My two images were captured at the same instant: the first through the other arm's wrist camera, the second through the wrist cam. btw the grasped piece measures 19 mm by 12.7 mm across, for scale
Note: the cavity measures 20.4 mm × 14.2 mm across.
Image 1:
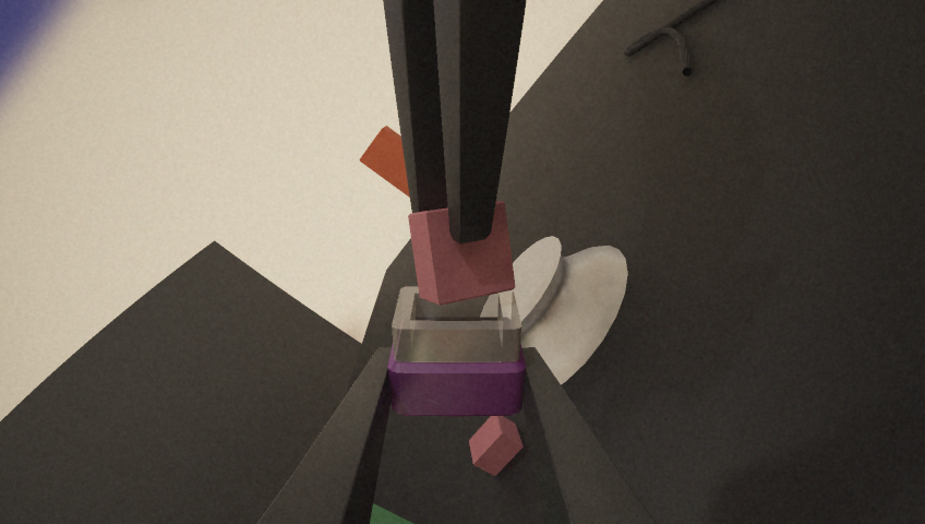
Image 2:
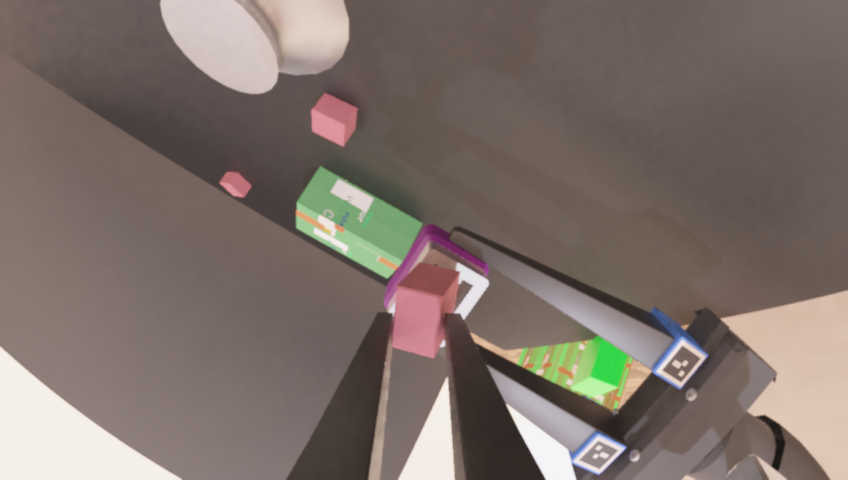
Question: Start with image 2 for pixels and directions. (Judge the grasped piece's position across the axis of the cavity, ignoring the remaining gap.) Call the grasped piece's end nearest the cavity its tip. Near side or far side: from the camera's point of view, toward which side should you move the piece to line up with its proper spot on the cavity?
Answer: Far side
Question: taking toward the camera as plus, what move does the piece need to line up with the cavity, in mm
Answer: -3.0 mm
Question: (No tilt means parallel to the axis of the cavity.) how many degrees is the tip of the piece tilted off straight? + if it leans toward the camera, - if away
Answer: -2.8°
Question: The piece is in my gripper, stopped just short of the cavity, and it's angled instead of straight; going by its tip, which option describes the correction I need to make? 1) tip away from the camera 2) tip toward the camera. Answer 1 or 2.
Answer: 2
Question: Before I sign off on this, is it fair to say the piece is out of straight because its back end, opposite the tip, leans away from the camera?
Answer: No
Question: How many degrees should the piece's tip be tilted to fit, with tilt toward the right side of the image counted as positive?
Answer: -17.3°
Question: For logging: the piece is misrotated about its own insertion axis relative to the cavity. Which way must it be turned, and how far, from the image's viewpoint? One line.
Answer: clockwise 24.3 degrees
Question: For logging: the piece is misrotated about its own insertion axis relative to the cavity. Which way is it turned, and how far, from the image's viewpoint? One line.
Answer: counterclockwise 24.3 degrees
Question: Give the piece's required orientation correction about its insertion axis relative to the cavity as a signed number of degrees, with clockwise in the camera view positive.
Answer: 24.3°
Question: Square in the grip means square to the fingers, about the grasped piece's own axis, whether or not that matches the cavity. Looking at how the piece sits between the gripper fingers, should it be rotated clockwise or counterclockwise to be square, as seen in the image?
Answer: Counterclockwise
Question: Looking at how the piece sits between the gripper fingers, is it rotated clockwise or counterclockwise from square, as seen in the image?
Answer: Clockwise
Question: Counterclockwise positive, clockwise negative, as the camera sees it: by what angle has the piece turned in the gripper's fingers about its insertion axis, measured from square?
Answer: -6.5°
